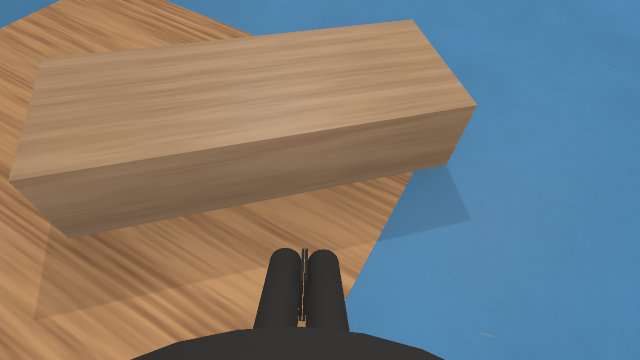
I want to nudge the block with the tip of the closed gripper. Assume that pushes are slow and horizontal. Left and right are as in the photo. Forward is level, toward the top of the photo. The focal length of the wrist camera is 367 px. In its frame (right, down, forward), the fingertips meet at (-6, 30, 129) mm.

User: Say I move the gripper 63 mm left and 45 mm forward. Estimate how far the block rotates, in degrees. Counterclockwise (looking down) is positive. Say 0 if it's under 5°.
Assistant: -15
